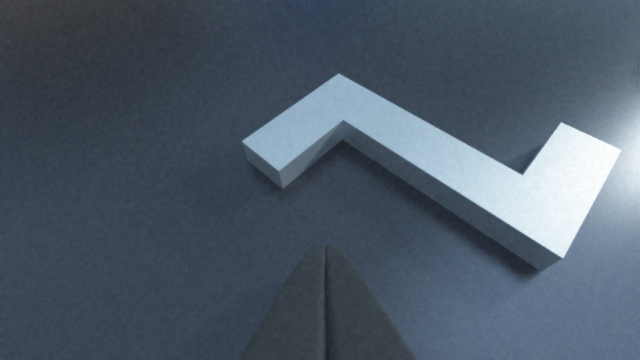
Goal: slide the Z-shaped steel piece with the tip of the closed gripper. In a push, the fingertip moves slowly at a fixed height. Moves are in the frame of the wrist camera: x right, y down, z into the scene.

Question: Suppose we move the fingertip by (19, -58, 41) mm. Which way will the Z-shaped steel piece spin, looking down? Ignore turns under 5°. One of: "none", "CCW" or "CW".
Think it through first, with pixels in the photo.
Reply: The push goes from (324, 257) to (365, 106).
In the photo, it goes mostly up.
The center of mass is at (422, 155).
The push's line passes left of the center of mass.
Pushing up, left of the center of mass, turns it clockwise.
Answer: CW
